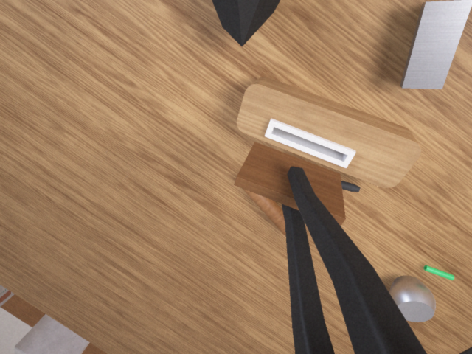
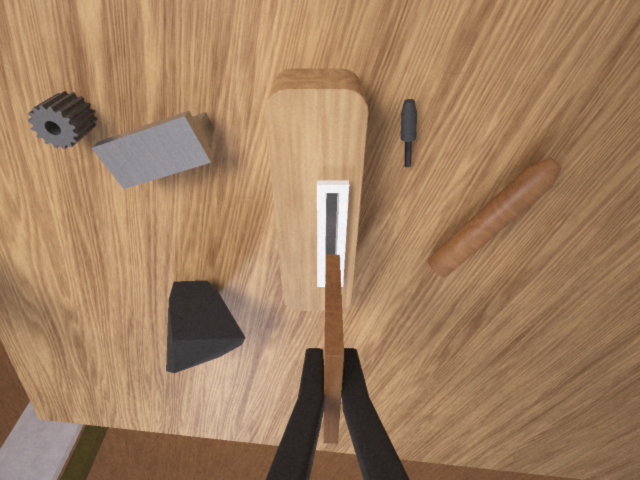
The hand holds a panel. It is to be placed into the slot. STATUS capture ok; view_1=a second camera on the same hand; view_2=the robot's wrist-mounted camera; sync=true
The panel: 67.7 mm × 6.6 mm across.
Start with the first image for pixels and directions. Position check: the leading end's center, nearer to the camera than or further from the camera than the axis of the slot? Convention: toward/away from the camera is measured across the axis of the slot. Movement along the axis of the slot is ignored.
nearer
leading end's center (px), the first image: [295, 161]
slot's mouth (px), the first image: [308, 144]
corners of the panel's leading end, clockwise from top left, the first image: [254, 141], [340, 173], [336, 180], [252, 148]
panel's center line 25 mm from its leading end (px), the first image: [292, 177]
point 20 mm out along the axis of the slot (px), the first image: [306, 154]
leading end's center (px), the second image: [331, 304]
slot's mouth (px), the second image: [331, 242]
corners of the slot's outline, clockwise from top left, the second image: [326, 193], [339, 193], [336, 282], [325, 282]
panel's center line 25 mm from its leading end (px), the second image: [331, 345]
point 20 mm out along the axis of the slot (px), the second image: [332, 266]
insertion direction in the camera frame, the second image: [0.00, -0.64, 0.77]
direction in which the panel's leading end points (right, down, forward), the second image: [0.02, -0.62, 0.79]
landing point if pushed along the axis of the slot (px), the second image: [329, 251]
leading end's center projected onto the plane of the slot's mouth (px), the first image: [300, 140]
